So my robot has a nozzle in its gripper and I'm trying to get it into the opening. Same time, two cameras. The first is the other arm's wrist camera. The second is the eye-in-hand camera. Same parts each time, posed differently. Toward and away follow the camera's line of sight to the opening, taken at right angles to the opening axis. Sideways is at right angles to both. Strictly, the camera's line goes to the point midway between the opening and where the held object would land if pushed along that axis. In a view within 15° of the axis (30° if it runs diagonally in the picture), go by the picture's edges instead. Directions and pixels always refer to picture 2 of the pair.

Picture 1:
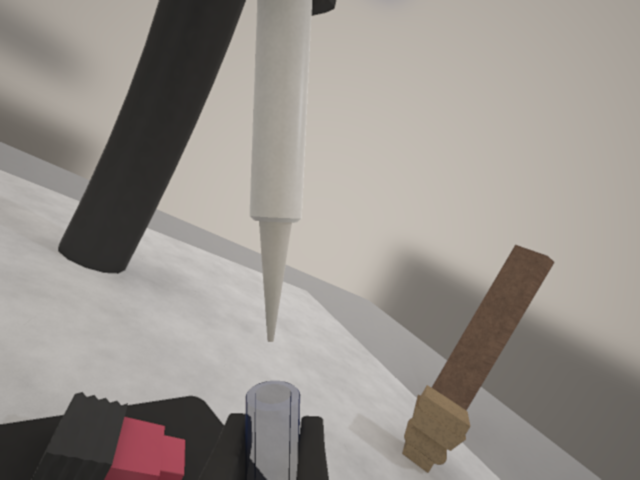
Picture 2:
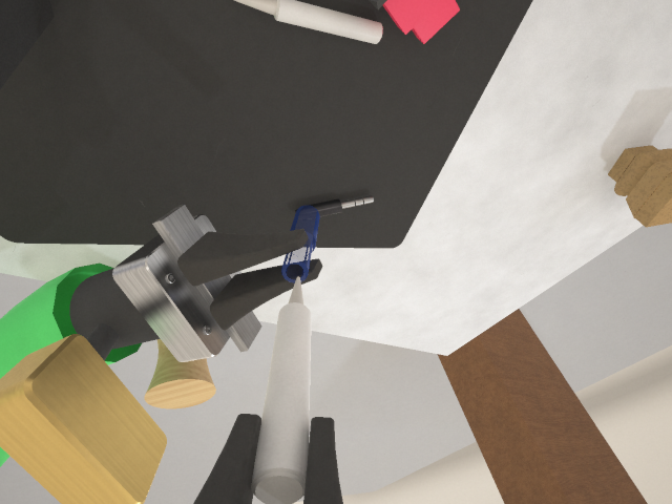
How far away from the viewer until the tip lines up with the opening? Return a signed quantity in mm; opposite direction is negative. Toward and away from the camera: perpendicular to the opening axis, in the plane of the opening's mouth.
3
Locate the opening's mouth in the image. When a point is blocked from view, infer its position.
(294, 271)
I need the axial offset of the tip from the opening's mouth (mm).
11

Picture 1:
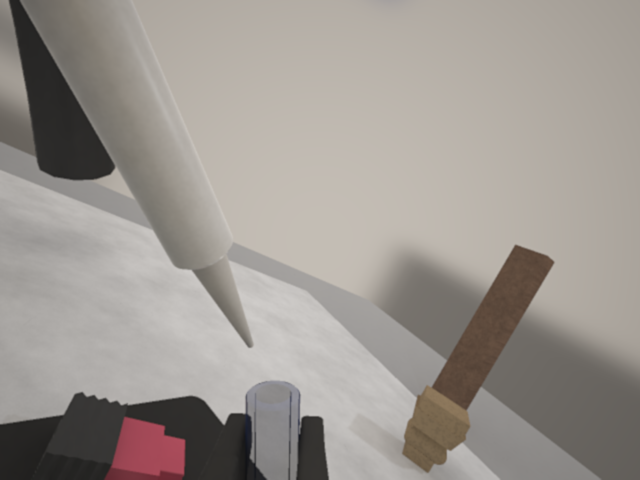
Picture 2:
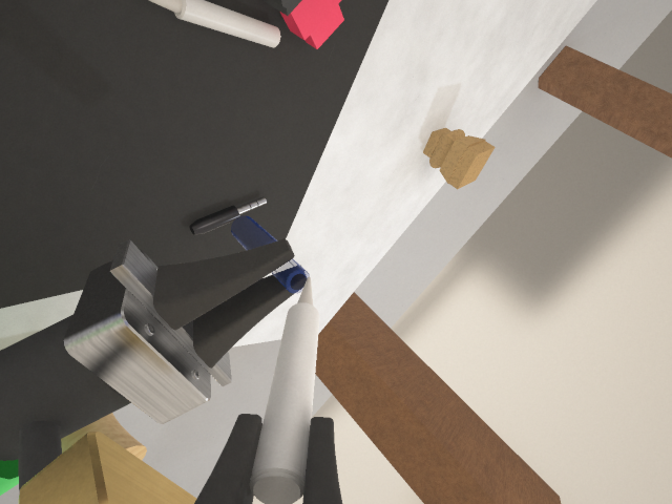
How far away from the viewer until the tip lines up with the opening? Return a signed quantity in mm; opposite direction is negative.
5
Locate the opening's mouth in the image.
(298, 281)
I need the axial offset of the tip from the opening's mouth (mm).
10
